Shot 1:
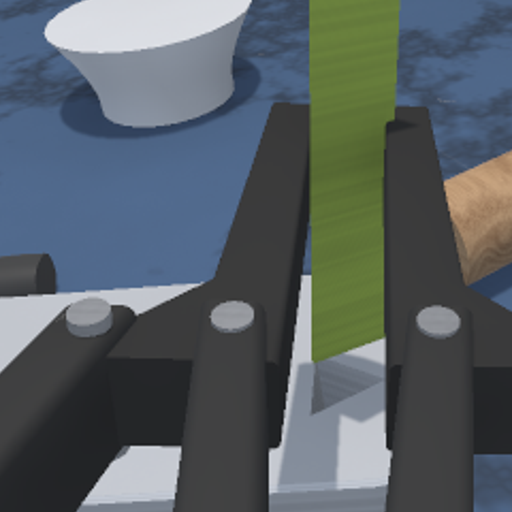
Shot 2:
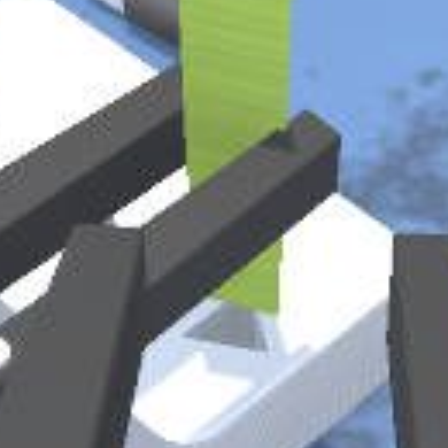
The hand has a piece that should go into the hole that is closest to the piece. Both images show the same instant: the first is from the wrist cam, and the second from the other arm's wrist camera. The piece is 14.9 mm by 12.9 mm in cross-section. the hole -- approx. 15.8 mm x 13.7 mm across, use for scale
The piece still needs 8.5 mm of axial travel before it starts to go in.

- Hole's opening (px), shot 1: (337,382)
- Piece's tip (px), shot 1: (338,337)
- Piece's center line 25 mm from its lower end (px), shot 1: (339,224)
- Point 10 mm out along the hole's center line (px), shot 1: (331,341)
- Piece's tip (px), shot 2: (243,286)
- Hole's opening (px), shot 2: (232,324)
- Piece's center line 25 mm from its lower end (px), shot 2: (243,189)
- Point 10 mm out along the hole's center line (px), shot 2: (227,285)
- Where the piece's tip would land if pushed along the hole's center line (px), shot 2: (247,318)
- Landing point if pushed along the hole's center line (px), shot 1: (343,372)
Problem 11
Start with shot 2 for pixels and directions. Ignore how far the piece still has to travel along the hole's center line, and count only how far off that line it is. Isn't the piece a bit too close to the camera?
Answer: No
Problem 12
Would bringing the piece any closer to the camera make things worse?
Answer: No
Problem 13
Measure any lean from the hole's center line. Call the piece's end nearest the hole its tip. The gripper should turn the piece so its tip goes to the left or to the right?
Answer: So the tip goes to the right.
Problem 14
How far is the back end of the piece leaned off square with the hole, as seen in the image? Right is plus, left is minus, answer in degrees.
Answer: 4°
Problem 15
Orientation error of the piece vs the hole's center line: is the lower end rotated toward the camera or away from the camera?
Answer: Away
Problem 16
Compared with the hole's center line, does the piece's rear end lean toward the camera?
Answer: Yes
